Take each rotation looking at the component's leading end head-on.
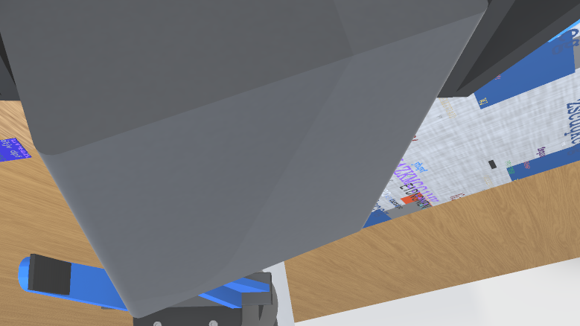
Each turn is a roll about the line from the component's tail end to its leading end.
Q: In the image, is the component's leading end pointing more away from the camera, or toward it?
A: Away

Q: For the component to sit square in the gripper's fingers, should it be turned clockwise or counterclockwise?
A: Counterclockwise
